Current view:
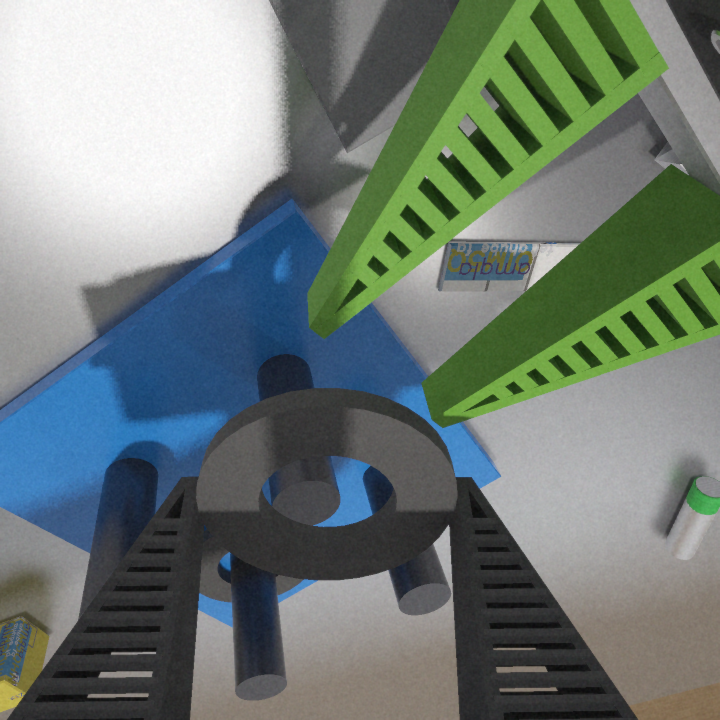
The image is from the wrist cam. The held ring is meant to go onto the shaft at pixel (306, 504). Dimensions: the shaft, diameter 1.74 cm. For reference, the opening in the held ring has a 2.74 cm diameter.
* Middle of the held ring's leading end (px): [328, 484]
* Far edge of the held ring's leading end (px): [340, 559]
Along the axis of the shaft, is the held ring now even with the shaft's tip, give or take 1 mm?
No
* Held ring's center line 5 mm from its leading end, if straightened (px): [332, 503]
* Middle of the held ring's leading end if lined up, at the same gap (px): [316, 558]
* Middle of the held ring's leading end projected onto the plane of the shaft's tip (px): [316, 431]
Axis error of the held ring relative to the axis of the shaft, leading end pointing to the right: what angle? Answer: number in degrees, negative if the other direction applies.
10
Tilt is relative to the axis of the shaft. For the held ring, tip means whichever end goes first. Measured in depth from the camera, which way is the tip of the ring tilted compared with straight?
Away from the camera
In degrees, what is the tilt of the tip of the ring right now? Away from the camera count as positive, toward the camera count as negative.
+2°
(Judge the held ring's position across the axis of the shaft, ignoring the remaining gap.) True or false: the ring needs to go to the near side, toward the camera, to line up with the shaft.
False
